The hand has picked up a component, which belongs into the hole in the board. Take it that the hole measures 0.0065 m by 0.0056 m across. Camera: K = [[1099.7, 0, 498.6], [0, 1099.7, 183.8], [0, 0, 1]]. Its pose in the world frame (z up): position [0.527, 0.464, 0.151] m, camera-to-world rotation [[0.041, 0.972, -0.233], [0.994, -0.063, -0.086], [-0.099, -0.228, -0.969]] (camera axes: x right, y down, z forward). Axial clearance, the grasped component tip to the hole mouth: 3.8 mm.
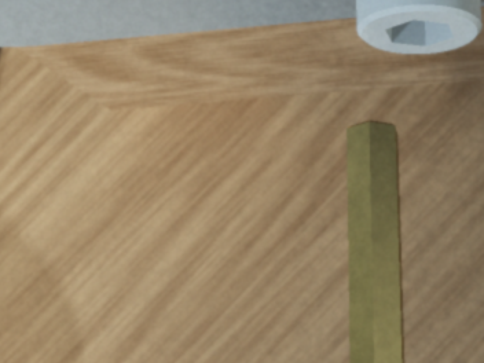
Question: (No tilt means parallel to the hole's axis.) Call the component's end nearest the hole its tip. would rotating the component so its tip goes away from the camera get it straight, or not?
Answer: no
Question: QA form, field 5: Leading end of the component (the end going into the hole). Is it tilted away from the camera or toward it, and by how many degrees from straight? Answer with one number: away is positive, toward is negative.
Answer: 5°
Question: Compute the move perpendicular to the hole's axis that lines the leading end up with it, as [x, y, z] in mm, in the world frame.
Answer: [-0.1, 7.6, 15.3]
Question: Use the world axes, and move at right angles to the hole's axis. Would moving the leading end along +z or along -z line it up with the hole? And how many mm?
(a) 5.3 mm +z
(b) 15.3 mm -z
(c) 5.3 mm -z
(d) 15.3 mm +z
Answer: d
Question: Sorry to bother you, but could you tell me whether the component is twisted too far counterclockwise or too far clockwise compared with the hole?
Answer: Clockwise
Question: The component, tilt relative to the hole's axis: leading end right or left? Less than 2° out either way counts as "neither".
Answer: neither
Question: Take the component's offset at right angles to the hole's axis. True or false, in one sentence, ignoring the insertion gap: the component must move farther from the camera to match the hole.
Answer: False, it must not move farther from the camera.
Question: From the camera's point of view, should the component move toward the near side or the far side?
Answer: Toward the near side.
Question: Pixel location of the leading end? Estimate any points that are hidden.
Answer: (372, 129)
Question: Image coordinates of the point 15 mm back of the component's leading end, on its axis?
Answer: (375, 272)
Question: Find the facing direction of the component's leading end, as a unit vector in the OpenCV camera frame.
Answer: [-0.06, -0.95, 0.32]
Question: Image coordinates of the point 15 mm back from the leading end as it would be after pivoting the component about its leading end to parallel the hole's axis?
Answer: (376, 275)
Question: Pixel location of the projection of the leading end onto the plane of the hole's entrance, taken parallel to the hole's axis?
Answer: (371, 93)
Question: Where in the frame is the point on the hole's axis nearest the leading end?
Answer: (421, 73)
